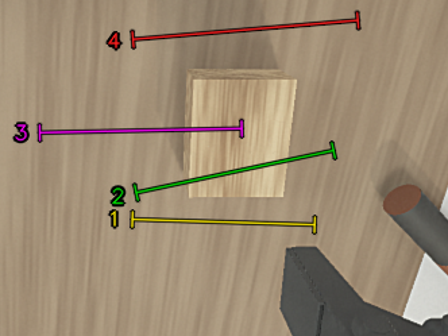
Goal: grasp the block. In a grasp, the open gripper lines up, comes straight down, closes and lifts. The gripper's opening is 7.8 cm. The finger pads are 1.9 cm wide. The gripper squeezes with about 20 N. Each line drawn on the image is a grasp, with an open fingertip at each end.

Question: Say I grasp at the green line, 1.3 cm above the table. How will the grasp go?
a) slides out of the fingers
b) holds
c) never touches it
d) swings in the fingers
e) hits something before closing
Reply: b
